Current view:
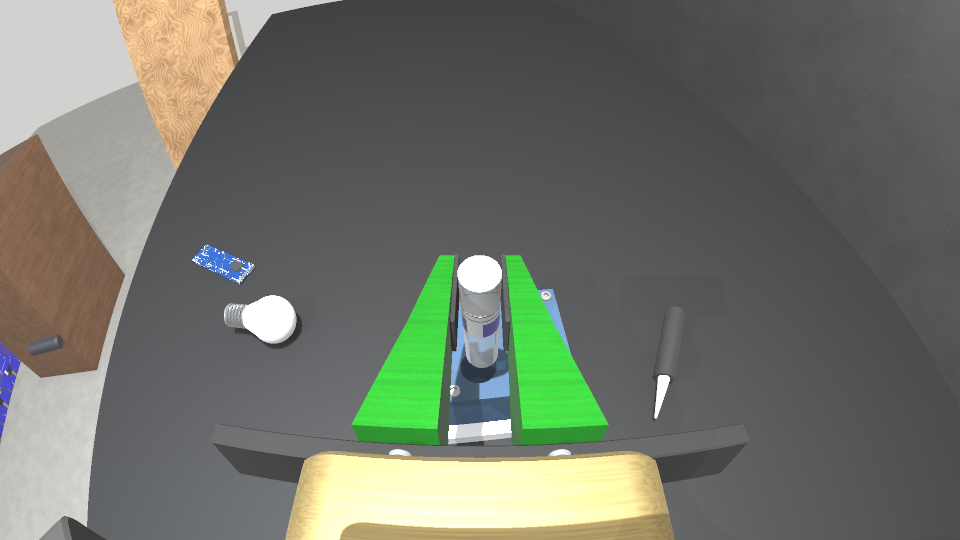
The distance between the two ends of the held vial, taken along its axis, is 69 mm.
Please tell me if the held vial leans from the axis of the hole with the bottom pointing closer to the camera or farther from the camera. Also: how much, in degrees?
farther, 7 deg
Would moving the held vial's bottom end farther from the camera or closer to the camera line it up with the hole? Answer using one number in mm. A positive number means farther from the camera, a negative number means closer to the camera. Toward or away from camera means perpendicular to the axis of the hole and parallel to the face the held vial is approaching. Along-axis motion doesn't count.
2.5
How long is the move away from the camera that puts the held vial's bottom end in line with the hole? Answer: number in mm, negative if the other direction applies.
2.5
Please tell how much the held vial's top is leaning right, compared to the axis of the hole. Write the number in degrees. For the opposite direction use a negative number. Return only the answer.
-2
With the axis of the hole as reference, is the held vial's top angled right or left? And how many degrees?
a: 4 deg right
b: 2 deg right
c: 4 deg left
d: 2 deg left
d
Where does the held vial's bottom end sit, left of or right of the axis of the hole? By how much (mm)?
right, 1.4 mm
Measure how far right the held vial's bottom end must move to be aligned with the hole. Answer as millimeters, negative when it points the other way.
-1.4
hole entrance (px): (478, 366)
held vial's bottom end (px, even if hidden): (481, 354)
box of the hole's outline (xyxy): [460, 351, 496, 383]
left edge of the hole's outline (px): (460, 366)
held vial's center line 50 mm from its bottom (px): (480, 301)
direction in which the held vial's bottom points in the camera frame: [0.02, 0.57, 0.82]
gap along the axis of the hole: 17.8 mm
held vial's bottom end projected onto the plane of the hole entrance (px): (481, 371)
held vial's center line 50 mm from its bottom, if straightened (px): (485, 288)
